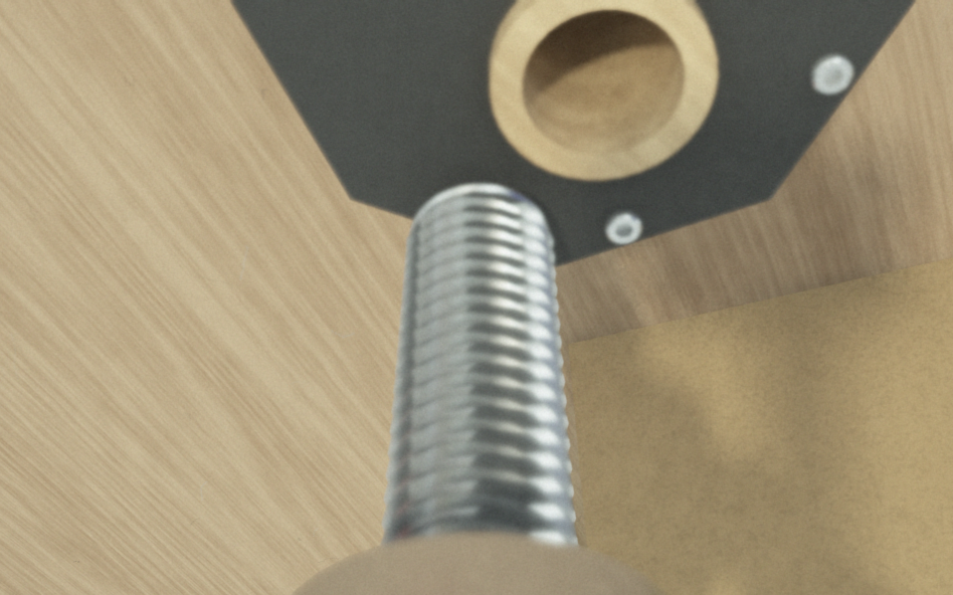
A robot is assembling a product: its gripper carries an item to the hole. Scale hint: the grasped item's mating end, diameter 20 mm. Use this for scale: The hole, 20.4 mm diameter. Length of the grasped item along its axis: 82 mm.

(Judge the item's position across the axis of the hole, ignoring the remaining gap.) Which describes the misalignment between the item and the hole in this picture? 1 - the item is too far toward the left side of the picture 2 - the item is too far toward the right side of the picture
1
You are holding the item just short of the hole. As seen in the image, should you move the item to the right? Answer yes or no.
Yes
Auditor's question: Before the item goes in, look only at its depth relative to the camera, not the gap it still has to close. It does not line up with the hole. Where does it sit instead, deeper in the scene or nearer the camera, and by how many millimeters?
Deeper in the scene, 20.7 mm
